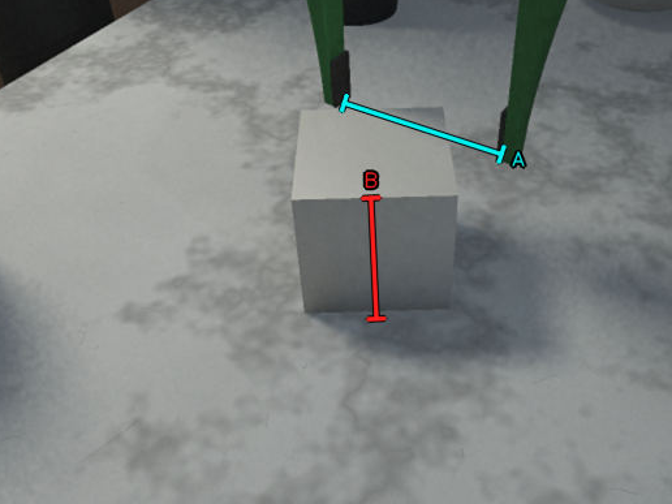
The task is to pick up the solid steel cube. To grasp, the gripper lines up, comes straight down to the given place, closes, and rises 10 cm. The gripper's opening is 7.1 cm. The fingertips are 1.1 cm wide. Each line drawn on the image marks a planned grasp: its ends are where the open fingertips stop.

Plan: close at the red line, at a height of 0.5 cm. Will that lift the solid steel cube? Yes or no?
Yes
